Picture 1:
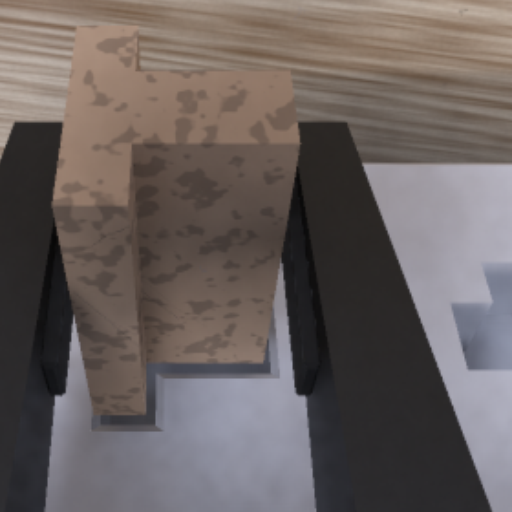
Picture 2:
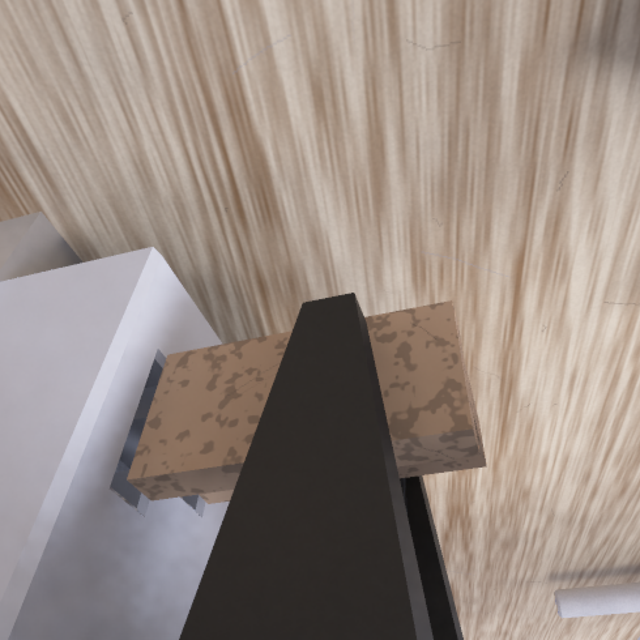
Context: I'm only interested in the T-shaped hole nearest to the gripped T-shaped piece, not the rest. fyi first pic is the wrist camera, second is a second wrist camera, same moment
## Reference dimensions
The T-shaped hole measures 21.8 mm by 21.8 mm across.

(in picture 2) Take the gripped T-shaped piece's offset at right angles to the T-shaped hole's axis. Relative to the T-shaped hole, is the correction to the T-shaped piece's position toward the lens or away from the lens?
Away from the lens
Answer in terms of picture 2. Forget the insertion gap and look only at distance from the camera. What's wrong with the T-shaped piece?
Too close to the camera.
